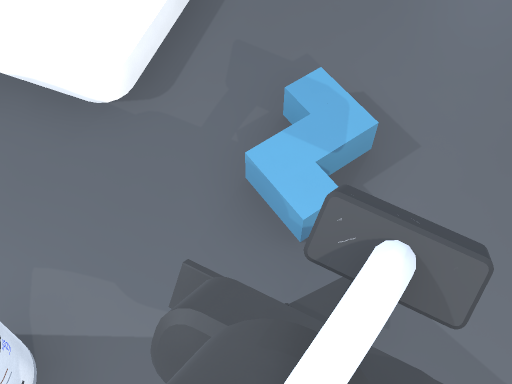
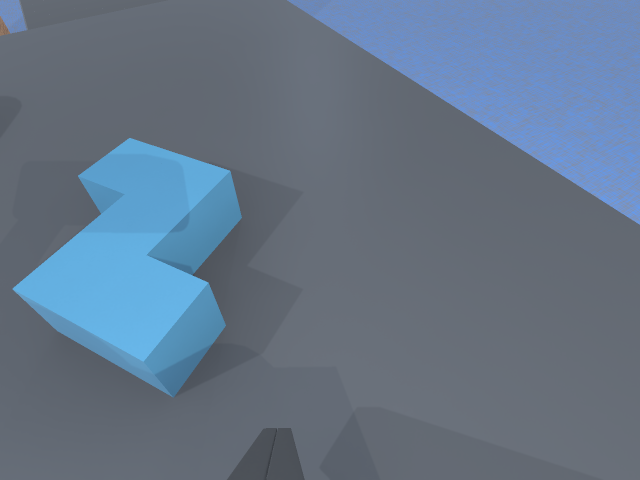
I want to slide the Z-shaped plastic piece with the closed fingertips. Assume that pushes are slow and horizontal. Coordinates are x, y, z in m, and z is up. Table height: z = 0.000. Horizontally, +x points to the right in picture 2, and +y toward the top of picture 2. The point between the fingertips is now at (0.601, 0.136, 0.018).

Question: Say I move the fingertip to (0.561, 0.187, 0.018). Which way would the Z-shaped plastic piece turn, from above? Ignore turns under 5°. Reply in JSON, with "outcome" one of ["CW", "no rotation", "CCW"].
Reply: {"outcome": "no rotation"}

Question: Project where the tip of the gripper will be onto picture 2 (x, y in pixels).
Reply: (173, 289)
